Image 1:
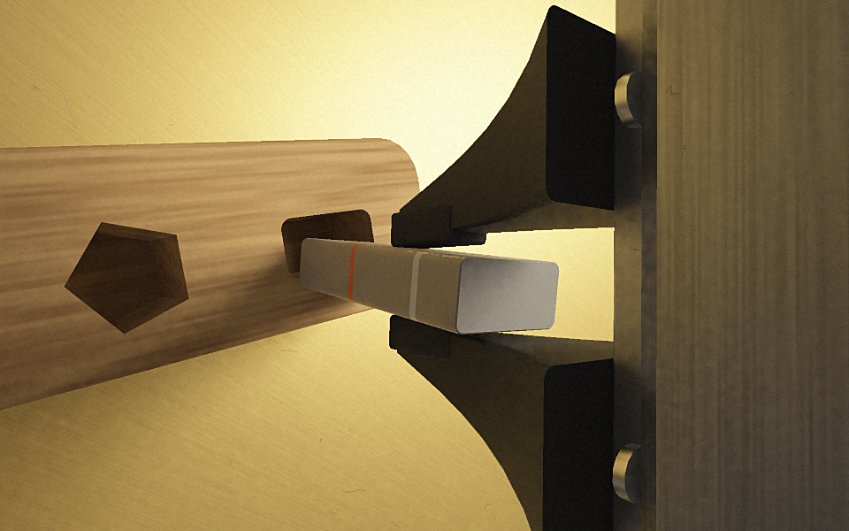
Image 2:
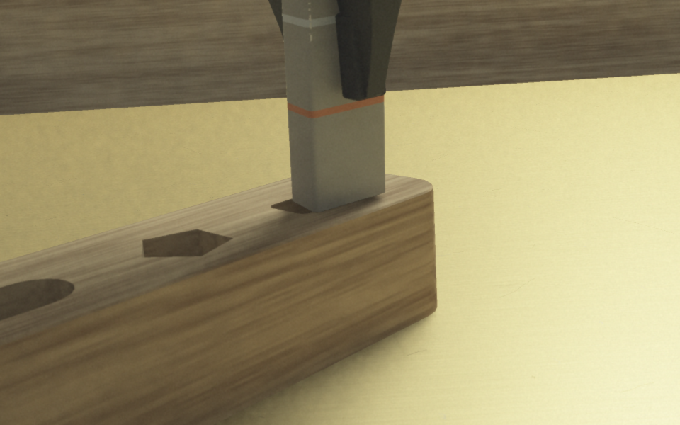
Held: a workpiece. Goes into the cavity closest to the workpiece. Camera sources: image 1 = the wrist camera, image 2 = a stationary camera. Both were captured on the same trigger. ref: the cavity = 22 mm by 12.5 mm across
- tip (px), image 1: x=342, y=264
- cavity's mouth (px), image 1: x=331, y=242
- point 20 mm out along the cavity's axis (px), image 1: x=384, y=235
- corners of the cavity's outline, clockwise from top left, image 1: x=279, y=219, x=369, y=208, x=377, y=262, x=289, y=280
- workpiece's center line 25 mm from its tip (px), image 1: x=407, y=276
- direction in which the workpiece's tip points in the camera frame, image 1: [-0.59, -0.09, 0.80]
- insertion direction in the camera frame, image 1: [-0.63, 0.03, 0.77]
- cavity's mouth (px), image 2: x=320, y=199
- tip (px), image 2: x=339, y=196
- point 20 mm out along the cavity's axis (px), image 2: x=314, y=112
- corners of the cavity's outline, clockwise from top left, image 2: x=265, y=206, x=333, y=185, x=372, y=192, x=305, y=215
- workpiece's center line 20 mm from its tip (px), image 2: x=336, y=110
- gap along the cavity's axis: 1 mm
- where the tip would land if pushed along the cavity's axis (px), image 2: x=339, y=201
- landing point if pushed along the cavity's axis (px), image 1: x=340, y=264
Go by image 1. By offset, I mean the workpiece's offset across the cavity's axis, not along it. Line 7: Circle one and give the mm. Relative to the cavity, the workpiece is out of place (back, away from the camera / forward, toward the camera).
Back, away from the camera, 2 mm
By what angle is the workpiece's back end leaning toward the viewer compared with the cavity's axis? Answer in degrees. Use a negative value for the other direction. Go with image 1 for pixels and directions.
4
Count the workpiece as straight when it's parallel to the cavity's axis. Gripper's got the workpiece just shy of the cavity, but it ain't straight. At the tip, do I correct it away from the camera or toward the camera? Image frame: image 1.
Toward
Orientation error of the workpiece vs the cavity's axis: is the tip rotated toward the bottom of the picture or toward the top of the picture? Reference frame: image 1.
up
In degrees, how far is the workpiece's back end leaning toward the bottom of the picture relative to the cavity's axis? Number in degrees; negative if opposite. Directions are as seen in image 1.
6
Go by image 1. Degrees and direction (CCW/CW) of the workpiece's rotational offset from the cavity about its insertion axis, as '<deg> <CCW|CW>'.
12 CW
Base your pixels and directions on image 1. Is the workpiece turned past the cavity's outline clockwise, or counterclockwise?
clockwise
